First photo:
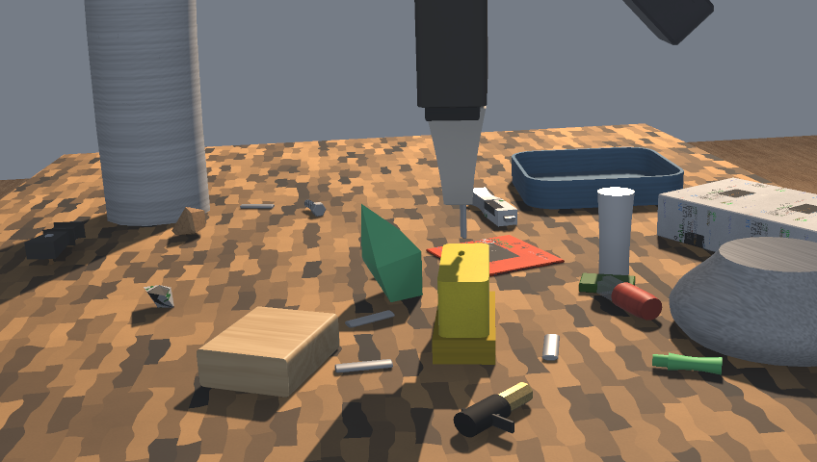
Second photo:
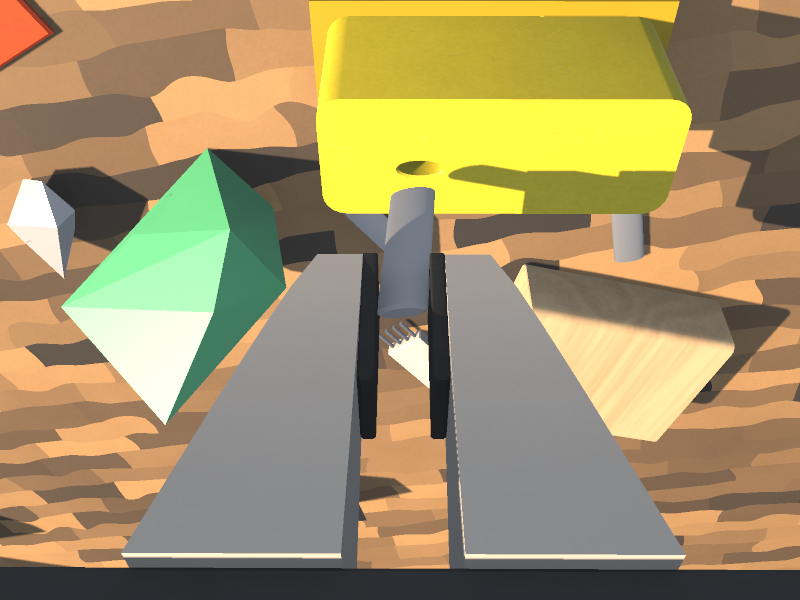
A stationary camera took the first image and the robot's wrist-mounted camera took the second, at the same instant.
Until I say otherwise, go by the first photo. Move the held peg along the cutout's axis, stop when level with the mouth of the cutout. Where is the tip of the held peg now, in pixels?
(463, 252)
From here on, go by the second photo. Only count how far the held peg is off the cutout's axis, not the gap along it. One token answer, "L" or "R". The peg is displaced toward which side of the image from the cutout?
L
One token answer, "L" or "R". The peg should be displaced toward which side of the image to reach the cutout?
R
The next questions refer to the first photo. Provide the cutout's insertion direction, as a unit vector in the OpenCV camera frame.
[0.04, 0.96, 0.28]
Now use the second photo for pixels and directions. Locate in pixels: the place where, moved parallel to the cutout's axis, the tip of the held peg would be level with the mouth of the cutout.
(412, 163)
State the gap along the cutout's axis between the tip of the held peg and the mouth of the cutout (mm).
7.8 mm
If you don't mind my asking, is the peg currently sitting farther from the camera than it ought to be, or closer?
closer
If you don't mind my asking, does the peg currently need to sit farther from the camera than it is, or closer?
farther
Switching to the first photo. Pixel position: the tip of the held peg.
(463, 237)
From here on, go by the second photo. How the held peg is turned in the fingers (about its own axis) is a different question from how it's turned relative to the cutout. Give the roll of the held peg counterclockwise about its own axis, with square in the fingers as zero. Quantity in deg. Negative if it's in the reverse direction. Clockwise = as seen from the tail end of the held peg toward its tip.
14.2
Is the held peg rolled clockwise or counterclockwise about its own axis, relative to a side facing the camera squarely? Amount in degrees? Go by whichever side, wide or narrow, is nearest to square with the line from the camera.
Counterclockwise, 17.7°
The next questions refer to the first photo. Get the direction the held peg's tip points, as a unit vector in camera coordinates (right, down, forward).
[0.03, 0.98, 0.22]
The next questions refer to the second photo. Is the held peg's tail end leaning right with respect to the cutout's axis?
No
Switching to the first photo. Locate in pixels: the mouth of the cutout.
(461, 253)
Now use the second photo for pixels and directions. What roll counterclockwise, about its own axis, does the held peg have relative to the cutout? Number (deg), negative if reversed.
14.2
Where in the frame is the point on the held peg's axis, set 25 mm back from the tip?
(402, 307)
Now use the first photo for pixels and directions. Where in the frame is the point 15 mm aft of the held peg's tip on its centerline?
(463, 207)
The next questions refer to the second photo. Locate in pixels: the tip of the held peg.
(413, 192)
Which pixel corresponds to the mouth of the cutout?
(420, 169)
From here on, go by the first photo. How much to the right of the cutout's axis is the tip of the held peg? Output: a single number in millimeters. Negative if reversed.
1.3
